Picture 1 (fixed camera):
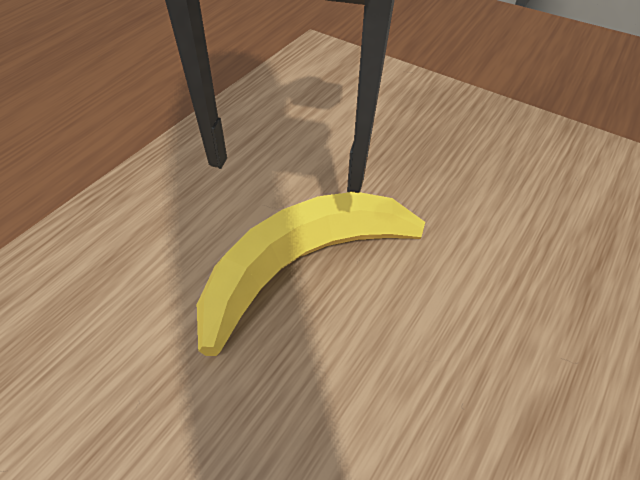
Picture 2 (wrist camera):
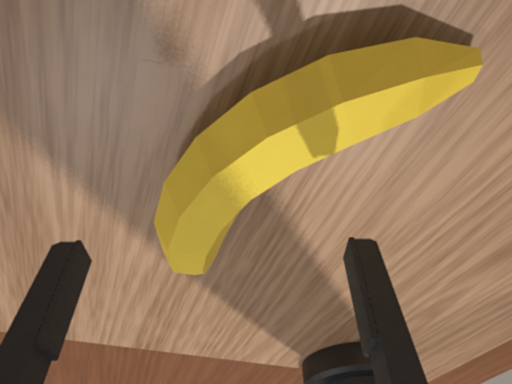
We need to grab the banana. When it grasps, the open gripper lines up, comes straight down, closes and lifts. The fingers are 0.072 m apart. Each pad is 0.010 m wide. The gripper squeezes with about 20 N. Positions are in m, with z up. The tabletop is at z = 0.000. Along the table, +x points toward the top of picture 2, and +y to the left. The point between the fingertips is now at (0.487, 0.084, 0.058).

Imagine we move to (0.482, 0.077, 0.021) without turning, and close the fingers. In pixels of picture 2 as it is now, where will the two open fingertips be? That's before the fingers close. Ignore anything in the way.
(142, 173) and (343, 171)

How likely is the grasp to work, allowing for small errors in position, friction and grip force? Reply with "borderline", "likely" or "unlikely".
unlikely
